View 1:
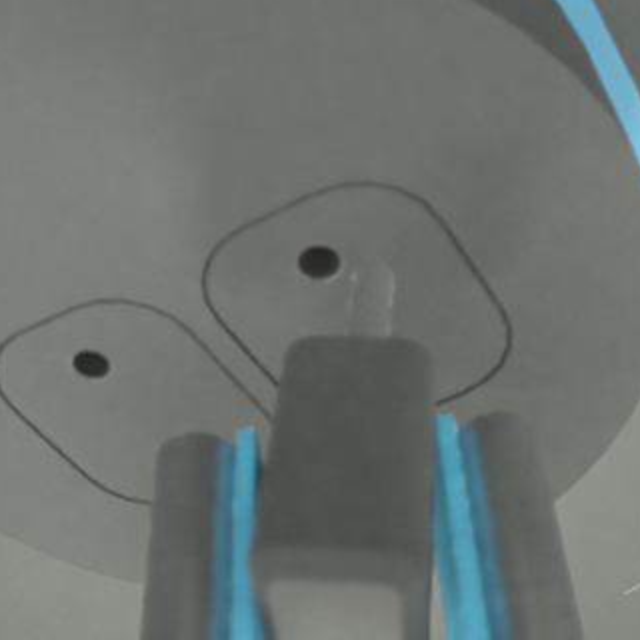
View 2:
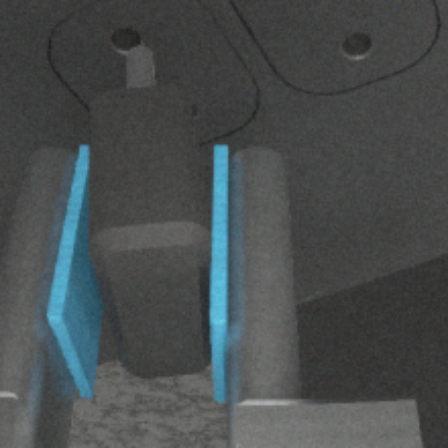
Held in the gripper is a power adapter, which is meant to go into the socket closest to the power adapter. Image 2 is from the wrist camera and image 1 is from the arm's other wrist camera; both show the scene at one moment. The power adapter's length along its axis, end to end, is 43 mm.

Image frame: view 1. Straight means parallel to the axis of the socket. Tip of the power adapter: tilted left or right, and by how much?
Right by 6°
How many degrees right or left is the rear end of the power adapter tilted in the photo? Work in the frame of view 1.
6° left.
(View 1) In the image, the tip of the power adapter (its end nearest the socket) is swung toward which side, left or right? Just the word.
right
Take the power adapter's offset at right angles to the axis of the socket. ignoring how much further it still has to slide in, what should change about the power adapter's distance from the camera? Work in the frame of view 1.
make it farther
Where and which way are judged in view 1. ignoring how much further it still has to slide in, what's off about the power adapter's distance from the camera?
it's too close
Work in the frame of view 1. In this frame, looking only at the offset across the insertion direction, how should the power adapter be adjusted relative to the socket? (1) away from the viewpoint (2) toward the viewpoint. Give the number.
1
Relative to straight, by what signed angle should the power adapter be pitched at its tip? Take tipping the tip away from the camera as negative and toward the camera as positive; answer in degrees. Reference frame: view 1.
-2°
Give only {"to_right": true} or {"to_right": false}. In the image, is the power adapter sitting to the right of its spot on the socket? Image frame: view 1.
{"to_right": true}
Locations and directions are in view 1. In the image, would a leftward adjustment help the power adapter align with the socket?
Yes
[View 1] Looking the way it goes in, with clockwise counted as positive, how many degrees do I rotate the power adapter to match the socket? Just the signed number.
-27
